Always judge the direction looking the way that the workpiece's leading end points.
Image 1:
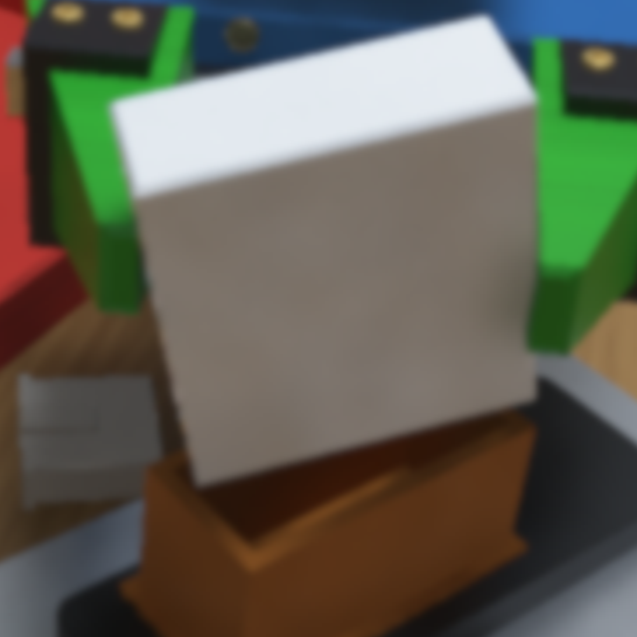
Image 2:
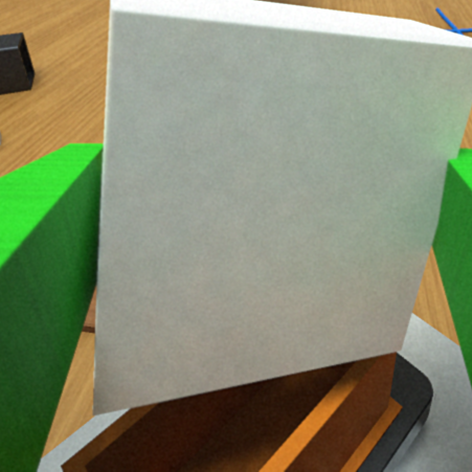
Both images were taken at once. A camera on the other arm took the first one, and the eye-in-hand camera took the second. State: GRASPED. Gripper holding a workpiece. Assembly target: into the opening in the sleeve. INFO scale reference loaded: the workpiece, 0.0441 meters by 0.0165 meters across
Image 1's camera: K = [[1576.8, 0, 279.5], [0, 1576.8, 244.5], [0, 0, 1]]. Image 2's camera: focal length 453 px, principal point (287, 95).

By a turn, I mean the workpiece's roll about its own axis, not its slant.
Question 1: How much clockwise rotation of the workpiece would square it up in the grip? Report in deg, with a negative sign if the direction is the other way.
+19.5

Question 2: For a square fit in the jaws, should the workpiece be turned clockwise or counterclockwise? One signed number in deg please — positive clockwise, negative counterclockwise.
+19.5

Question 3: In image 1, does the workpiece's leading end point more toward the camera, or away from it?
Away
